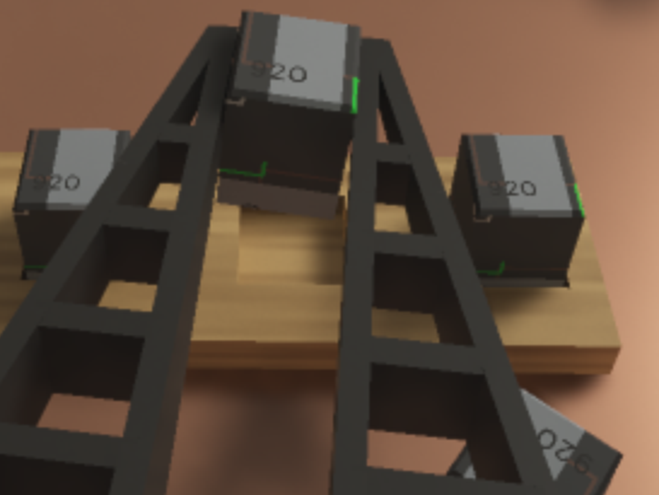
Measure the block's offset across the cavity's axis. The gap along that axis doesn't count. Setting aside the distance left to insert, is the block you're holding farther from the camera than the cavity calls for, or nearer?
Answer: Nearer
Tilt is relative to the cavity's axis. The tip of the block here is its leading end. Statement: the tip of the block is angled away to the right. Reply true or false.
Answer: false
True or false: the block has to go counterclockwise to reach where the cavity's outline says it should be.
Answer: True.
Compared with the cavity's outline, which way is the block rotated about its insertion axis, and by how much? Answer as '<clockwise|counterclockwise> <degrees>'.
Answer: clockwise 6
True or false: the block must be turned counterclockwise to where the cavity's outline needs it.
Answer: True
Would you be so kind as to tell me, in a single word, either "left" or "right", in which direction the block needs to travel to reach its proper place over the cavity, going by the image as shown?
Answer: right
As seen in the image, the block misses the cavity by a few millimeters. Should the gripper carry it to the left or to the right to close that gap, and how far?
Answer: To the right, 2.8 mm
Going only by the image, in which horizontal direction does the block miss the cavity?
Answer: Leftward
